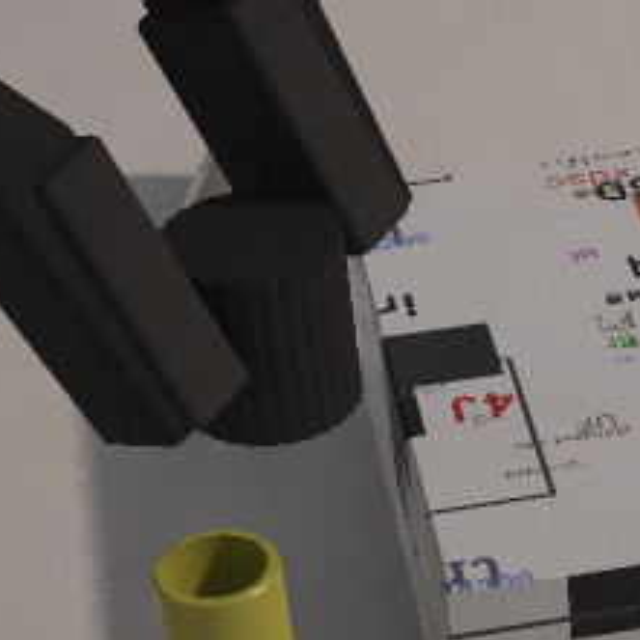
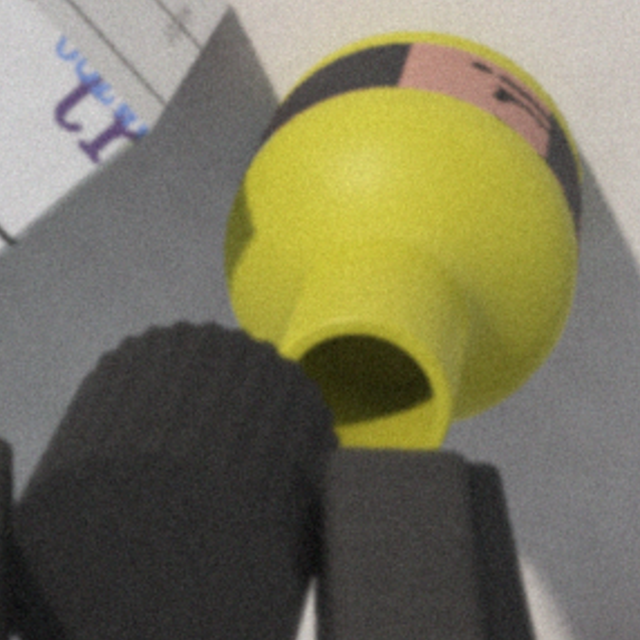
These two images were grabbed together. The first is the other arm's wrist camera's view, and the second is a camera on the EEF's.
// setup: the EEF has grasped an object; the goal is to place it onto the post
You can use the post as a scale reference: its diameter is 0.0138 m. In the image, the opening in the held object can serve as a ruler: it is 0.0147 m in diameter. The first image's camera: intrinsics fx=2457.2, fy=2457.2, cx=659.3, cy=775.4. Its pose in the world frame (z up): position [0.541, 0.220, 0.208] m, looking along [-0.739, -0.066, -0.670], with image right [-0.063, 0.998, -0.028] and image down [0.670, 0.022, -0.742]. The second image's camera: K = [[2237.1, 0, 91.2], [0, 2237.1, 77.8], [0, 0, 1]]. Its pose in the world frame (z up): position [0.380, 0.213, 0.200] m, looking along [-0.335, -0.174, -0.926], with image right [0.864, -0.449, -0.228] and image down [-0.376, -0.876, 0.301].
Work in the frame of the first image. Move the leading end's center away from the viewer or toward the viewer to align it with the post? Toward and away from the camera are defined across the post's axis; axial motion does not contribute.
Toward

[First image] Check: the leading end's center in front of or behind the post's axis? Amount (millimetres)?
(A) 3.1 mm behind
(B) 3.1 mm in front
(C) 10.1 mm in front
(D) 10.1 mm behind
A

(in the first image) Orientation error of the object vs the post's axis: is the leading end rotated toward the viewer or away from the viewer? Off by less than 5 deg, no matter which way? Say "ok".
ok
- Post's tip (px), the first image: (215,566)
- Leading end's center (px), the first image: (274,396)
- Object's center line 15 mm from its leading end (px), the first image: (254,270)
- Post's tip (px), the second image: (359,402)
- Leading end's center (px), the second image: (203,447)
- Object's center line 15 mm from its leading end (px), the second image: (159,559)
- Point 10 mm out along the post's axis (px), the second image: (343,464)
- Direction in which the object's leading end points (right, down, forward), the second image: [0.23, -0.30, 0.93]
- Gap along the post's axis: 18.2 mm
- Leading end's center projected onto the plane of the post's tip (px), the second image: (247,337)
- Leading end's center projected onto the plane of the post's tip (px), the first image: (296,536)

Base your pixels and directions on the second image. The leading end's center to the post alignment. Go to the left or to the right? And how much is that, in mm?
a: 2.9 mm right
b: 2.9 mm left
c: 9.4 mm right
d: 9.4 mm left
c

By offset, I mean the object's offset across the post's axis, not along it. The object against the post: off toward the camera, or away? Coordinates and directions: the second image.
toward the camera

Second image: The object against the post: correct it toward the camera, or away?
away
